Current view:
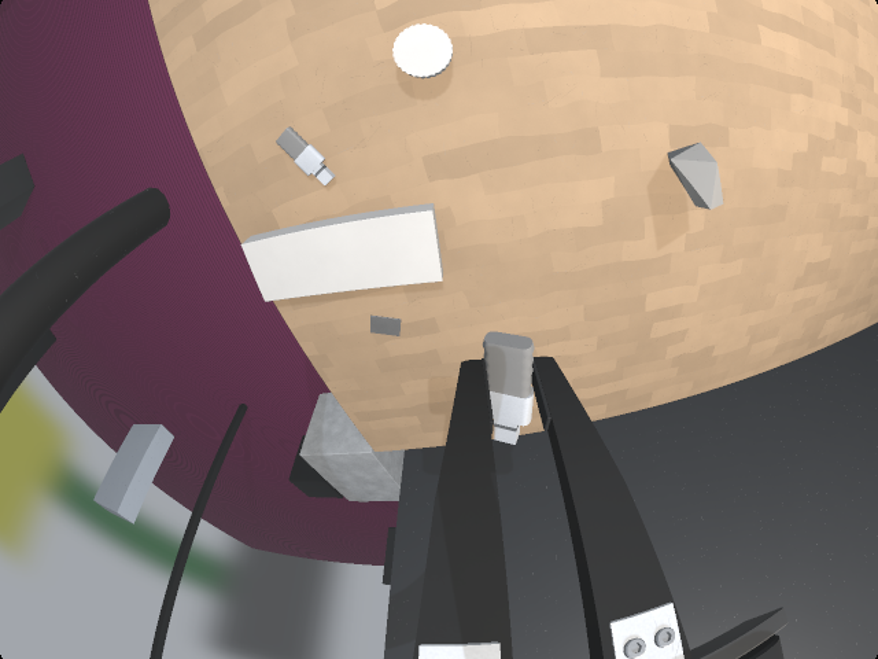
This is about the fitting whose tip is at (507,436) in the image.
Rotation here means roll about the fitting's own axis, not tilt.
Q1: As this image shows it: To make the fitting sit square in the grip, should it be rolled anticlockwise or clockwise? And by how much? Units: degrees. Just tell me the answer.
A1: 25 deg anticlockwise
